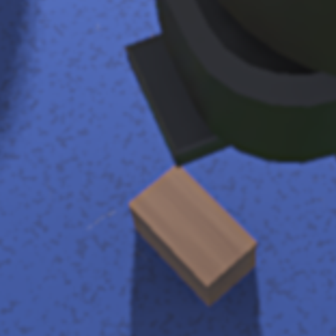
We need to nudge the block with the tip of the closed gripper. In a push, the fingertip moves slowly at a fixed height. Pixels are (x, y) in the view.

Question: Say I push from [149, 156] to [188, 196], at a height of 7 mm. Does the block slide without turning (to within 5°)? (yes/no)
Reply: no
